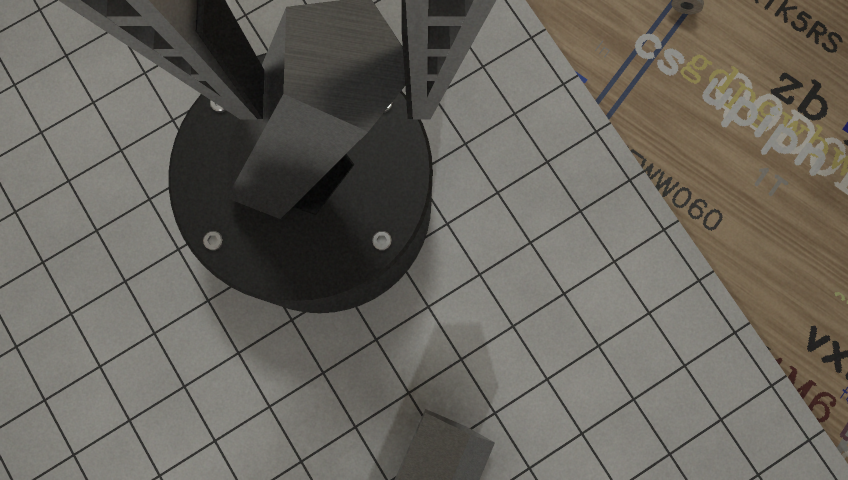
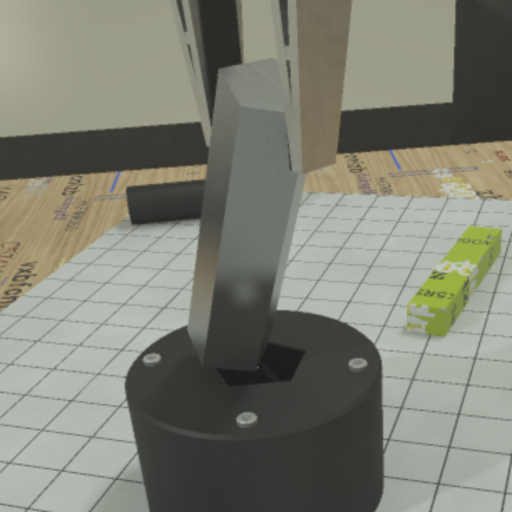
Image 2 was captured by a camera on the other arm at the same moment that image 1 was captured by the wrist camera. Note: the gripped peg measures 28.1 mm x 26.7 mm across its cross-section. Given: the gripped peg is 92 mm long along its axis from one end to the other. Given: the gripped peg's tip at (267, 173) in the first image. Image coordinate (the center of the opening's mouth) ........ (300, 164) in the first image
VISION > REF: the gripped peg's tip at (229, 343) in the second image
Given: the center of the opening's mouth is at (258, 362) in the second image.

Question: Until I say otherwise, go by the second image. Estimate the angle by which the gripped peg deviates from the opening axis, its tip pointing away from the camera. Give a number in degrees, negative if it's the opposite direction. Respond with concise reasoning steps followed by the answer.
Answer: If it were straight, the gripped peg would be seen about 63° from end-on
It's seen about 46° from end-on
Its tail end leans 63 - 46 = 17° towards the camera, so its tip points away from the camera
So: 17

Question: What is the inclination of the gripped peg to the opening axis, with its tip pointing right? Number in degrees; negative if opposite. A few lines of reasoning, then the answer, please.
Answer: Tip at (229, 343)
50 mm back along its center line: (250, 221)
If it were straight, that would be at (211, 196)
The difference has a component of 36.2 px right
At about 3.38 px/mm, that's 36.2 / 3.38 = 10.7 mm
Its tail end leans asin(10.7 / 50) = 12° that way, so its tip points left
So: -12

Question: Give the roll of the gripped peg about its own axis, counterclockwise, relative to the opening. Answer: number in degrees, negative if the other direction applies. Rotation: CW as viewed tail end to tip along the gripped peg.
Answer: 0

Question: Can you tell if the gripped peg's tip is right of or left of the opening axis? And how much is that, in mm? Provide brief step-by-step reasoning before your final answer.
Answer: Tip at (229, 343), opening at (258, 362)
Gap along the axis ≈ 5.6 mm
Pushed straight in, it lands at (231, 357)
Its miss has a component of 26.8 px left
Scale that way ≈ 2.99 px/mm
Offset = 26.8 / 2.99 = 9.0 mm
So: 9.0 mm left

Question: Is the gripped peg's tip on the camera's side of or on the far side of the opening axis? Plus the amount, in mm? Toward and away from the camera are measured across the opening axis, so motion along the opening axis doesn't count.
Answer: 5.3 mm to the far side

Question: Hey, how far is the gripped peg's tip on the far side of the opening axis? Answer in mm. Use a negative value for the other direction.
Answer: 5.3

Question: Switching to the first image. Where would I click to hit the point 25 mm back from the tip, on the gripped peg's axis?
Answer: (282, 152)

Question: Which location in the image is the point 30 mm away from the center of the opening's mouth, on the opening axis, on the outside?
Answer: (282, 136)

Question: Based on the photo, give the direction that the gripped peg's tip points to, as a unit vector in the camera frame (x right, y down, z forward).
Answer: [-0.37, 0.16, 0.92]

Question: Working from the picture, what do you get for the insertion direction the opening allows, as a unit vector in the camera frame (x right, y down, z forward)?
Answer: [0.00, 0.16, 0.99]

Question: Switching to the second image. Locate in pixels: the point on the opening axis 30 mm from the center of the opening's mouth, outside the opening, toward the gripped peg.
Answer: (249, 278)

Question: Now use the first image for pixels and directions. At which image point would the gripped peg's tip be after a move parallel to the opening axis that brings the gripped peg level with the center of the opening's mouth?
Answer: (270, 178)
